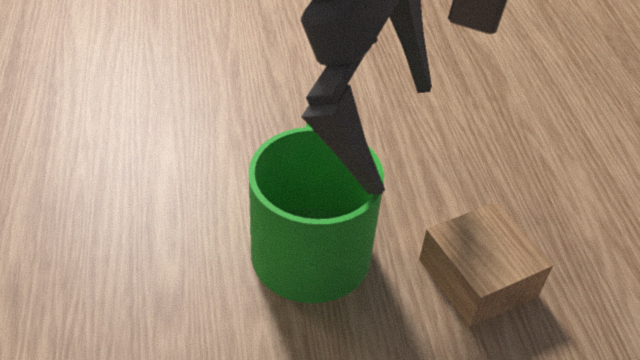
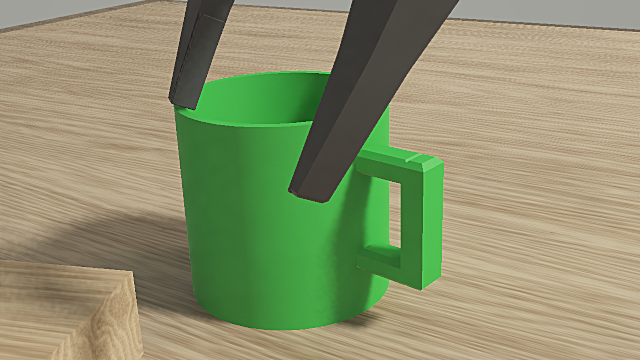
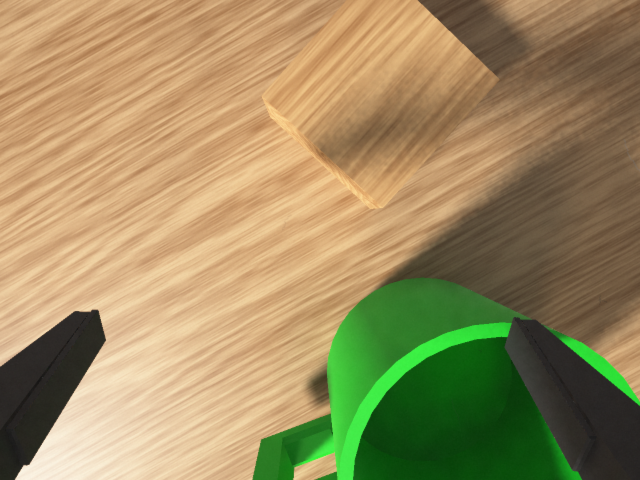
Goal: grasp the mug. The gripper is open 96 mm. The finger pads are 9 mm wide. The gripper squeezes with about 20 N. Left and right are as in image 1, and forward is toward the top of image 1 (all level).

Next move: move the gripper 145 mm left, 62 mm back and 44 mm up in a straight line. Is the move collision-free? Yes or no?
Yes
